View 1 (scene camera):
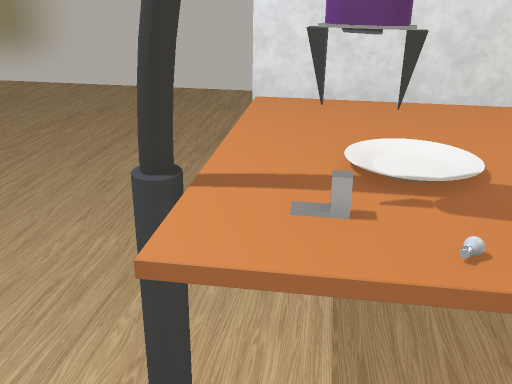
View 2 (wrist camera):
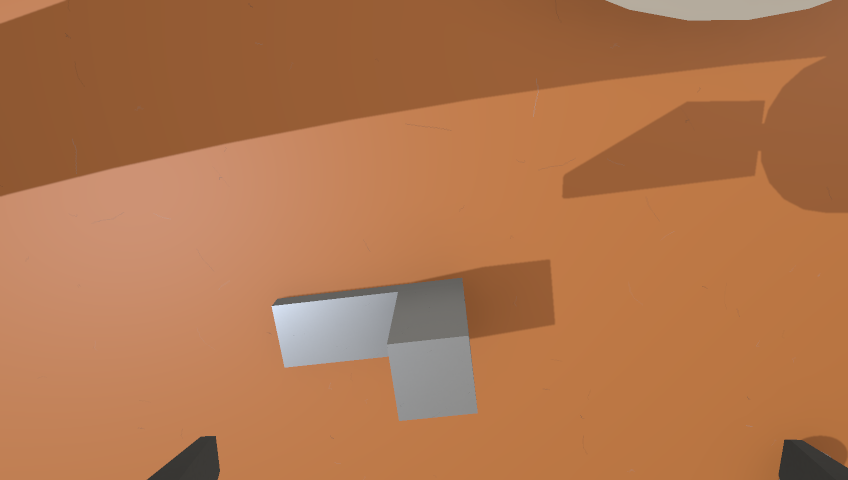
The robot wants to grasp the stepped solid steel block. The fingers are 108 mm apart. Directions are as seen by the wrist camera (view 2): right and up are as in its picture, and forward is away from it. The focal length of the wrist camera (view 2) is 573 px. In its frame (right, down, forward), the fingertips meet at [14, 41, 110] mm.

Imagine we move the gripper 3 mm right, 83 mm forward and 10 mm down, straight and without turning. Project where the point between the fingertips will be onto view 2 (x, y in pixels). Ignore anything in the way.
[472, 394]

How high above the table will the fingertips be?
82 mm

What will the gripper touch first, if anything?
Nothing

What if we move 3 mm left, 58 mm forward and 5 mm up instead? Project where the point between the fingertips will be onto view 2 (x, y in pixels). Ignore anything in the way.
[459, 362]

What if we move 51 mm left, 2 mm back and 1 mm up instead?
[225, 456]

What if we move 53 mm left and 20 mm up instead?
[217, 352]

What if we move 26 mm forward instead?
[481, 414]

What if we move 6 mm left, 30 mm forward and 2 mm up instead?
[456, 403]

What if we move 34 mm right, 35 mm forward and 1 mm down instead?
[609, 406]
